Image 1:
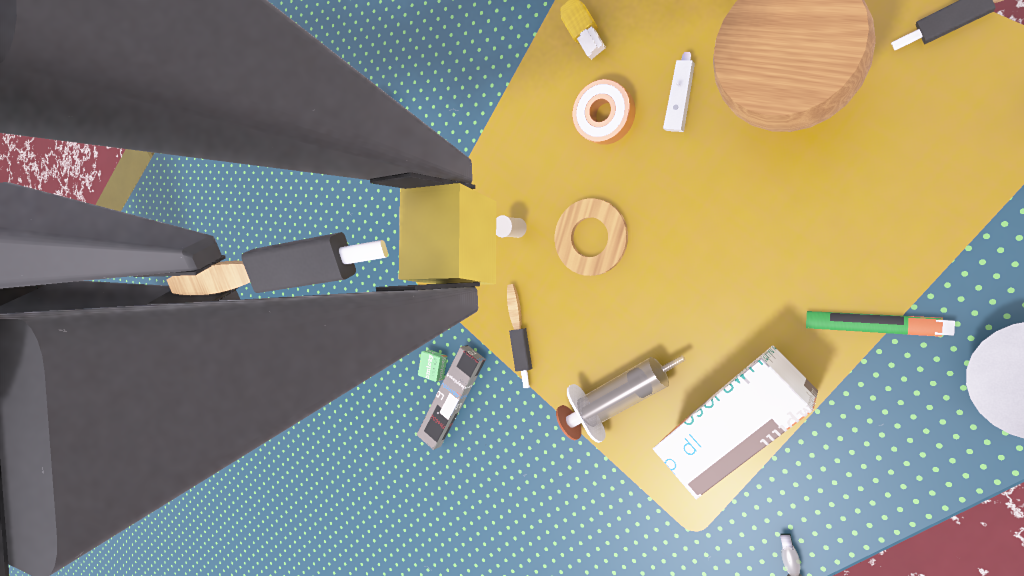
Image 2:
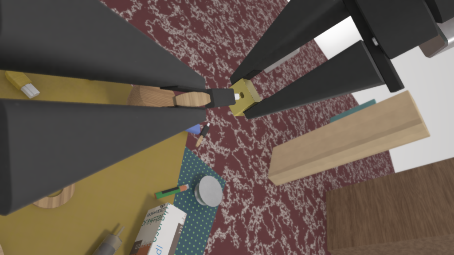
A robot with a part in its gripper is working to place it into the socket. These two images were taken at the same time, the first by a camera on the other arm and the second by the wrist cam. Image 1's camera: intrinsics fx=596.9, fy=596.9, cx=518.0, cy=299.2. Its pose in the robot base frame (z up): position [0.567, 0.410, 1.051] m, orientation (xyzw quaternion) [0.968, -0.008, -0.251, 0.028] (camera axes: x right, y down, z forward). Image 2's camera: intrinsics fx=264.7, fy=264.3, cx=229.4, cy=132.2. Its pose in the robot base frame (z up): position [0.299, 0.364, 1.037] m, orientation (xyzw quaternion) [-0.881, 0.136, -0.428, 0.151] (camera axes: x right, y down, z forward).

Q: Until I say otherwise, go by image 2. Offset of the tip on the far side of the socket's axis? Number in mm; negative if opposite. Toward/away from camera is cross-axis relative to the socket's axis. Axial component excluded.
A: -1
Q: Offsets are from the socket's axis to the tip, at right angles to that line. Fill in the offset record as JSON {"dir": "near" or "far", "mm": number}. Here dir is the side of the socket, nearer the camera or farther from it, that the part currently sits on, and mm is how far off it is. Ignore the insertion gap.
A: {"dir": "near", "mm": 1}
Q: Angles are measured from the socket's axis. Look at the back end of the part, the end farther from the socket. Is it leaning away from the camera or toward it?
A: Toward it
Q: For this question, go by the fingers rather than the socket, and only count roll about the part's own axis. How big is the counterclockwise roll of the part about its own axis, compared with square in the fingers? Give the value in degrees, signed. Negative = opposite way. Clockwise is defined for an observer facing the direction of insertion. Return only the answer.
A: 6.9
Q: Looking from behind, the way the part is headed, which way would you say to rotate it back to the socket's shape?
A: Counterclockwise.
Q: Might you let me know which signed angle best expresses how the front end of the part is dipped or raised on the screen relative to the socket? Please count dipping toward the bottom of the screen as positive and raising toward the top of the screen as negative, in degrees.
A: -5.0°
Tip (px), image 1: (384, 248)
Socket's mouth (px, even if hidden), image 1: (414, 239)
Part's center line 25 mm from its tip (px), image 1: (305, 262)
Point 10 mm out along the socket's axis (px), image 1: (379, 241)
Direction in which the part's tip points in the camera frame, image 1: [0.92, -0.11, -0.36]
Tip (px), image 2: (238, 96)
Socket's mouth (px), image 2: (241, 95)
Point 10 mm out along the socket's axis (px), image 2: (235, 94)
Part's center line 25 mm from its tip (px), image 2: (222, 97)
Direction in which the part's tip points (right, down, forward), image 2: [0.45, -0.15, 0.88]
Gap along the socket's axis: 8 mm
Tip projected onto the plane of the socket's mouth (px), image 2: (243, 97)
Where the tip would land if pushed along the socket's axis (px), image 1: (413, 247)
